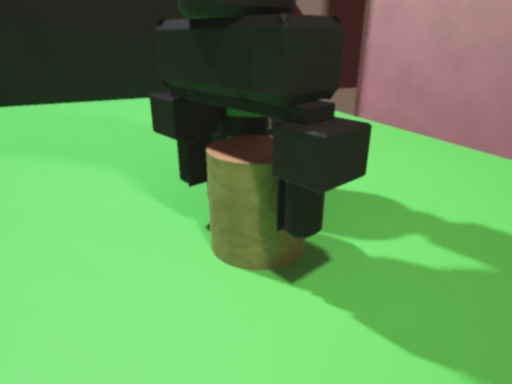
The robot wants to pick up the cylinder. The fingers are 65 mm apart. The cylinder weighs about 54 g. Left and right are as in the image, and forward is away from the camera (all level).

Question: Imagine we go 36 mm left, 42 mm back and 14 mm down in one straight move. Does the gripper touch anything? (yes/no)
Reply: no
